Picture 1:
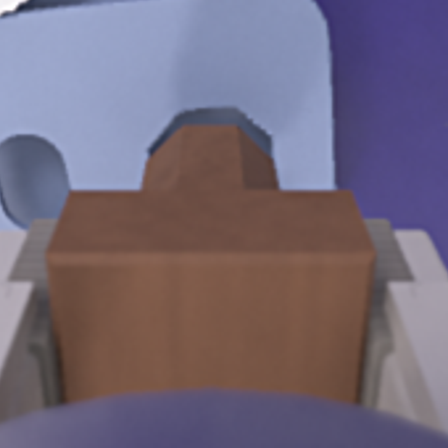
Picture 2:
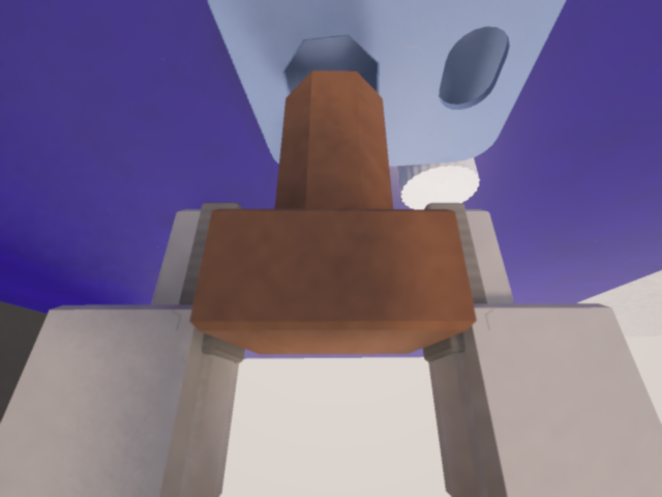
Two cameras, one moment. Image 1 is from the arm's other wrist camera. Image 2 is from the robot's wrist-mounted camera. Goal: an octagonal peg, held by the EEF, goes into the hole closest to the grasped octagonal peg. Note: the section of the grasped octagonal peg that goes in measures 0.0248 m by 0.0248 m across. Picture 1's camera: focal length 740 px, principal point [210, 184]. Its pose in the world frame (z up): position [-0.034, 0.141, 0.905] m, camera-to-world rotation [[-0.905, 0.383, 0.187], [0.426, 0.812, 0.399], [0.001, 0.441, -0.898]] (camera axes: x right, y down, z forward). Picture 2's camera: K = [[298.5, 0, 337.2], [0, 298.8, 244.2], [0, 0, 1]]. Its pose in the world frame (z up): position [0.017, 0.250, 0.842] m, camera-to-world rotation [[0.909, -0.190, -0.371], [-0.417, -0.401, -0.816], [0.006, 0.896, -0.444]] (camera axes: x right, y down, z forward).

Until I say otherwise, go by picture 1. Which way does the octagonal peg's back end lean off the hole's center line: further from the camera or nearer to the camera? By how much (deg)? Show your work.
If it were straight, the octagonal peg would be seen about 26° from end-on
It's seen about 25° from end-on
Its back end leans 26 - 25 = 1° nearer to the camera, so its tip points further from the camera
Final answer: Nearer, 1°

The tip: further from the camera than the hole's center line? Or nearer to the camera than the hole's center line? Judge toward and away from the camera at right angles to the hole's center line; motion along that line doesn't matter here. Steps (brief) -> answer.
Picture 1: tip at [210, 183], hole at [213, 167]
Picture 2: tip at [334, 112], hole at [332, 86]
Let g be the gap along the axis, d the offset away from picture 1's camera, and s the offset to the right in picture 1
s ≈ -0.6 mm
In picture 1 it looks 3.2 mm out along the axis: 0.42 g + 0.91 d = 3.2
In picture 2 it looks 6.2 mm out along the axis: 0.59 g - 0.81 d + 0.01 s = 6.2
Solving: g = 9.4 mm, d = -0.8 mm
Final answer: Nearer

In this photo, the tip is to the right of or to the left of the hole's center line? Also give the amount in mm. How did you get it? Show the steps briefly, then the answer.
Tip at [210, 183], hole at [213, 167]
Gap along the axis ≈ 9.5 mm
Pushed straight in, it lands at [210, 163]
Its miss has a component of 3.0 px to the left
Scale that way ≈ 4.81 px/mm
Offset = 3.0 / 4.81 = 0.6 mm
Final answer: Left, 0.6 mm
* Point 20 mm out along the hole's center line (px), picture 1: [213, 212]
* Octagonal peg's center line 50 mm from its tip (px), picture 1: [210, 339]
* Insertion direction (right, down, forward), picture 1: [0.00, -0.44, 0.90]
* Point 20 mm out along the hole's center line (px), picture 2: [331, 139]
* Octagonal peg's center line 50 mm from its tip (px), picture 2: [334, 292]
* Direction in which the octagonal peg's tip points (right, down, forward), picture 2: [0.00, -0.91, 0.42]
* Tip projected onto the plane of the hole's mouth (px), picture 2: [334, 89]
